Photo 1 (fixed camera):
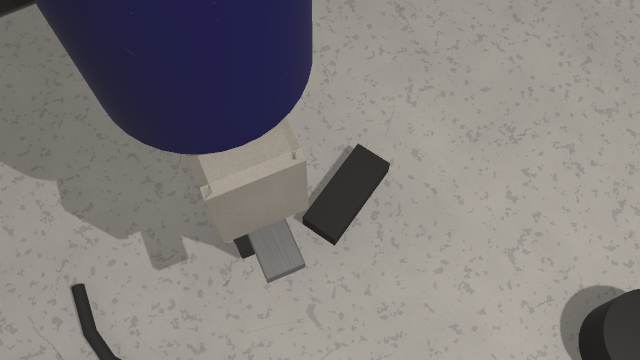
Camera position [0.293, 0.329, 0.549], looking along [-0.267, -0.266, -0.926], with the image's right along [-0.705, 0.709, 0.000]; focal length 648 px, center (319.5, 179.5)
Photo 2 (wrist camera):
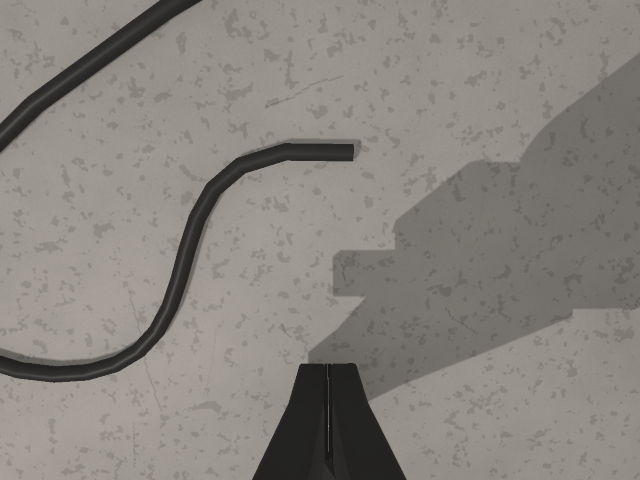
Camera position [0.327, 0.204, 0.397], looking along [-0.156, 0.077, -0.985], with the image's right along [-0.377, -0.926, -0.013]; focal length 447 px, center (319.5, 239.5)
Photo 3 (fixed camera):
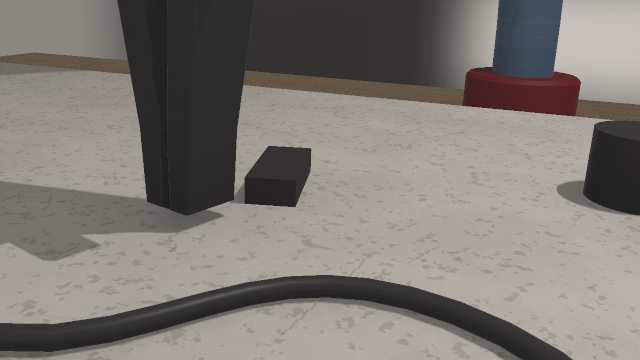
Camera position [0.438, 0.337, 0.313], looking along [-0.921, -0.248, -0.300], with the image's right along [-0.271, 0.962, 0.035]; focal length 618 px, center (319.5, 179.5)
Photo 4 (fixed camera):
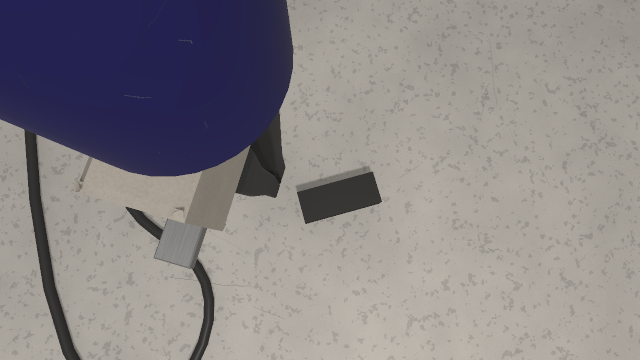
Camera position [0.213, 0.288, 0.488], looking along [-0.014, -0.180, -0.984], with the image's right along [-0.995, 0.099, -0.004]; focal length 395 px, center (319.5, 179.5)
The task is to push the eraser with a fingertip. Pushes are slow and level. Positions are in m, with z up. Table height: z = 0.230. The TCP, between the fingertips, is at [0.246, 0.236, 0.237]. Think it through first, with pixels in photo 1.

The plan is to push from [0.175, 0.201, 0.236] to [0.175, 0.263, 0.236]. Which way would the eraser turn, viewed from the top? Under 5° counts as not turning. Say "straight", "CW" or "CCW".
Center of mass: [346, 193]
Path: [307, 100] to [389, 175]
Looking along the push, its line passes 0.023 m left of the center of mass.
Pushing on the left turns it clockwise.
Answer: CW
